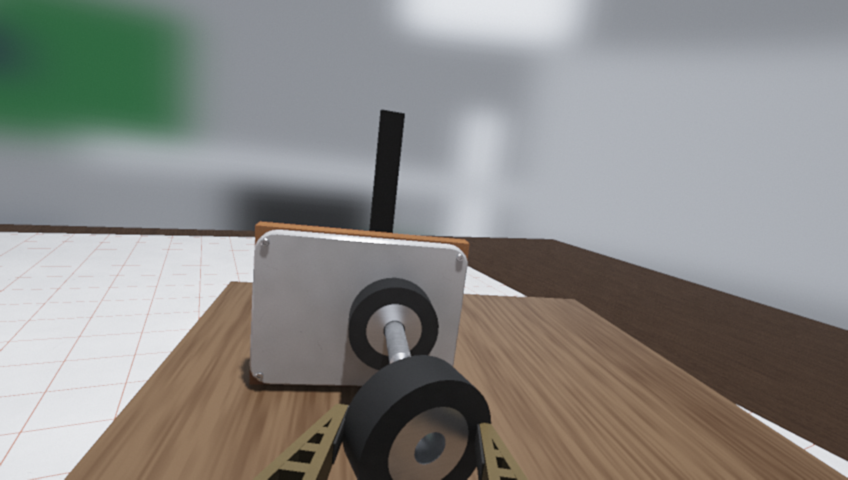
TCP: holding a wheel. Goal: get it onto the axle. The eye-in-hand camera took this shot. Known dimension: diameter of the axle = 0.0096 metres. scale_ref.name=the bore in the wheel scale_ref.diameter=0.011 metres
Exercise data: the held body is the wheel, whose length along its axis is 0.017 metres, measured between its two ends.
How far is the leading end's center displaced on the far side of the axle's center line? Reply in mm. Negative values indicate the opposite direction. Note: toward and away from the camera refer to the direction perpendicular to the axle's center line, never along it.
-0.4
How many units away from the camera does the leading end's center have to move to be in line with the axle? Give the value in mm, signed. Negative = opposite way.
+0.4
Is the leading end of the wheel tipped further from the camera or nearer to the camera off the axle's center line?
nearer
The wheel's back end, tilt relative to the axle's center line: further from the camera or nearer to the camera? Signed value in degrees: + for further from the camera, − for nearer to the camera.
+5.4
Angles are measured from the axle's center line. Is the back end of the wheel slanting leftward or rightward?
It slants rightward.
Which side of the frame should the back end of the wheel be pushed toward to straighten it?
Left
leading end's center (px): [406, 416]
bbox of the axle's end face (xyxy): [394, 358, 408, 371]
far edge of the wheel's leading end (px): [415, 467]
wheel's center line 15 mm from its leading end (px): [426, 443]
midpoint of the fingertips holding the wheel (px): [412, 423]
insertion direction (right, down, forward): [-0.16, -0.22, 0.96]
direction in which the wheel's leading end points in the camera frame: [-0.46, -0.23, 0.85]
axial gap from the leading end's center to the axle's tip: 35.8 mm
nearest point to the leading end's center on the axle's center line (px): [411, 415]
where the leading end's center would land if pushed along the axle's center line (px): [397, 365]
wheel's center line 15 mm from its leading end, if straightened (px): [411, 445]
